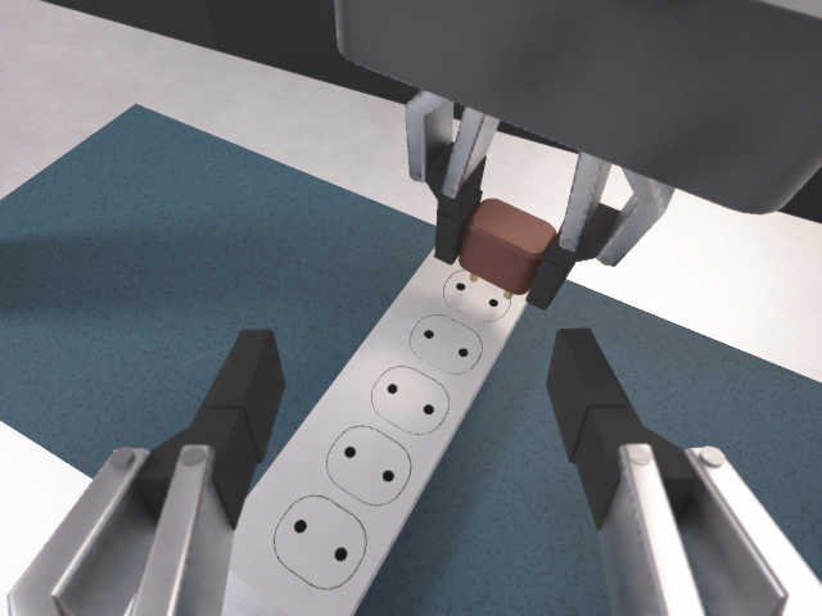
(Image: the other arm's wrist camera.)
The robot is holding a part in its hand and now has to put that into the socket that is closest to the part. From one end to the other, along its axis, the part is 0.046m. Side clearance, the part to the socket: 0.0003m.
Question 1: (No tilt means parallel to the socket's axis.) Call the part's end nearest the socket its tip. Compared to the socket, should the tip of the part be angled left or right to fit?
Right.
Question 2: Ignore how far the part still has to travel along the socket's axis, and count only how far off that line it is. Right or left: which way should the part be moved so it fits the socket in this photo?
left
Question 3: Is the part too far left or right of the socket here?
right
